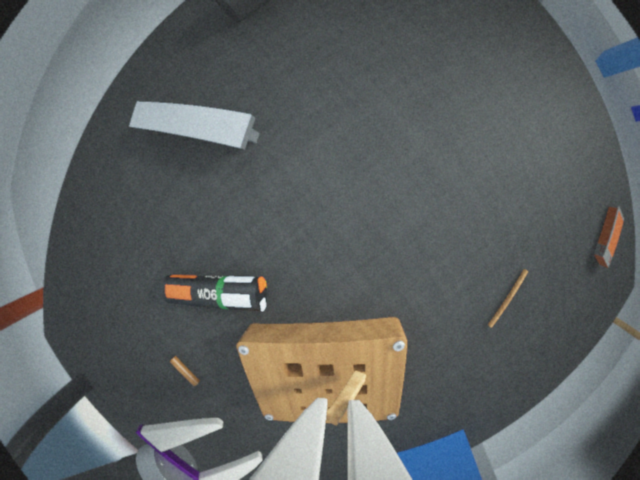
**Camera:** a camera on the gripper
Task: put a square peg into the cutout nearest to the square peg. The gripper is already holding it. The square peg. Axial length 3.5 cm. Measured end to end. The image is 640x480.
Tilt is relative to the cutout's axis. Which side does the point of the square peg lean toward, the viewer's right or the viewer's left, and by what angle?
The viewer's right, 27°

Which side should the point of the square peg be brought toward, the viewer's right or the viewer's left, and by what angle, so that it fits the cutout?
The viewer's left, 27°

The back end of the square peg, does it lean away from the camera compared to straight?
Yes

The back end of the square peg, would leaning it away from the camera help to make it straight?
No

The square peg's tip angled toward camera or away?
toward
